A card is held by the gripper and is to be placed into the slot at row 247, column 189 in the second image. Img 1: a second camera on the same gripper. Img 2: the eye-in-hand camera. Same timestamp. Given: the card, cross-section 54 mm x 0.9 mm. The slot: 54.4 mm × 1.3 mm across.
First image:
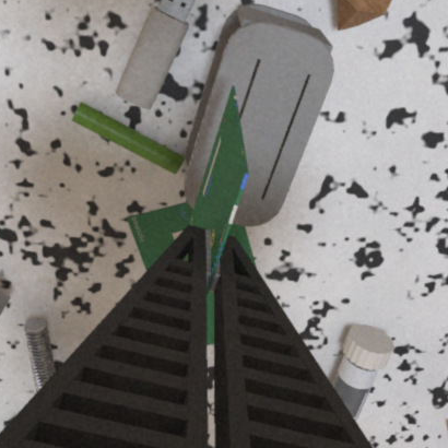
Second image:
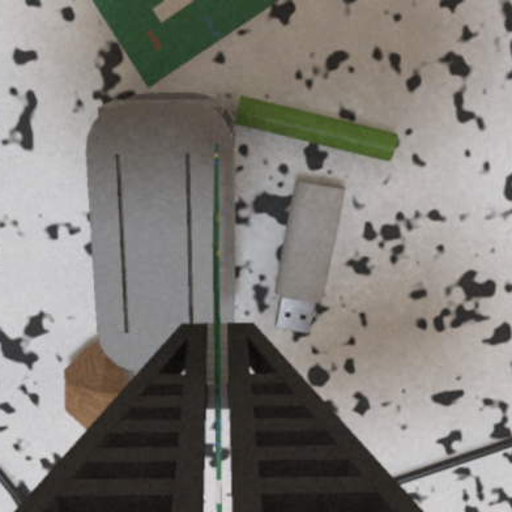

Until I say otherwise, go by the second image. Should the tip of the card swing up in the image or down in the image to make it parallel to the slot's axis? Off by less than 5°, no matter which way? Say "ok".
ok

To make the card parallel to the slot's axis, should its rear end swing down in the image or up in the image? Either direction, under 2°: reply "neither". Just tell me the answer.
up

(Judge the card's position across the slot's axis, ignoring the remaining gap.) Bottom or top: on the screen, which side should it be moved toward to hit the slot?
bottom

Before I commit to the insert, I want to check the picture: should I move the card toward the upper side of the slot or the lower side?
Move it toward the lower side in the picture.

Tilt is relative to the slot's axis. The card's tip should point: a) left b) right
b

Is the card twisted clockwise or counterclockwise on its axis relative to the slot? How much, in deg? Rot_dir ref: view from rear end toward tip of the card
0°
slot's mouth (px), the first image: [236, 126]
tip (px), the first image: [210, 157]
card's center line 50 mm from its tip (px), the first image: [211, 213]
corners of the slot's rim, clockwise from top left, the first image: [256, 61], [260, 62], [218, 185], [215, 184]
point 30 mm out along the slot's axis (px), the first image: [241, 155]
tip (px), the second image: [217, 246]
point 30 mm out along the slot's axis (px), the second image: [182, 276]
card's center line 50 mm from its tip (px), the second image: [217, 319]
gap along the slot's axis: 23.2 mm
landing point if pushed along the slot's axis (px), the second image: [220, 226]
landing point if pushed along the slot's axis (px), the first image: [210, 134]

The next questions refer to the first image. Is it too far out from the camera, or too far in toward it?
Too far out from the camera, 2.3 mm.
